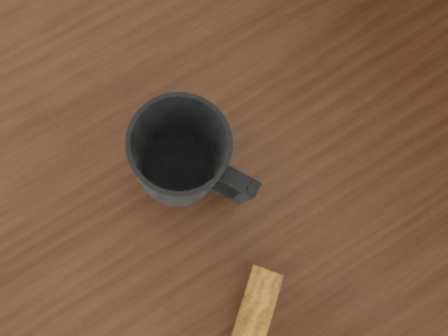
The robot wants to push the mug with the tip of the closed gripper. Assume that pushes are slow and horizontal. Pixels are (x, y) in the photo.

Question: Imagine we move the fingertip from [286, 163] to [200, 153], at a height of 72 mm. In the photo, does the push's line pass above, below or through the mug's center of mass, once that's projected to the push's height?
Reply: Through it

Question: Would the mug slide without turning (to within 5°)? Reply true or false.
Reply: true
